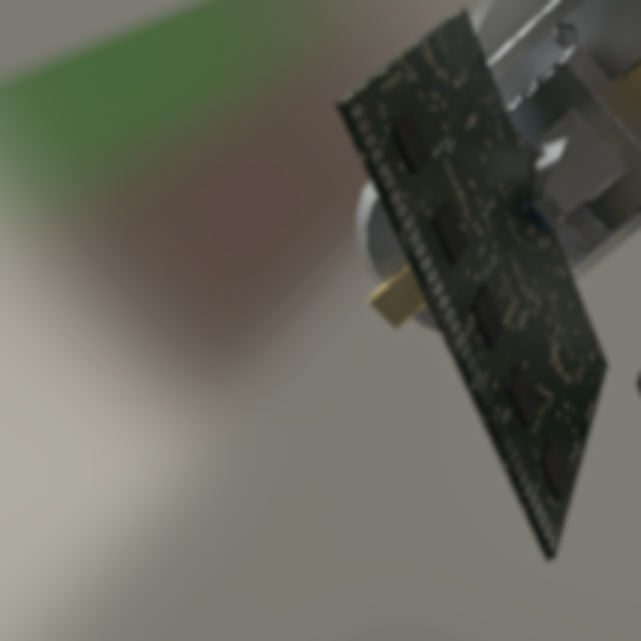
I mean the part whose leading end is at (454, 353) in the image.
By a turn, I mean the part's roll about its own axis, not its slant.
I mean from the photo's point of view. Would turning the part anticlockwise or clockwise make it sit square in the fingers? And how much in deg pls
22° anticlockwise
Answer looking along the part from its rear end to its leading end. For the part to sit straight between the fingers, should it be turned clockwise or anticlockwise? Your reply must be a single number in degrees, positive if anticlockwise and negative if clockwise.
-22
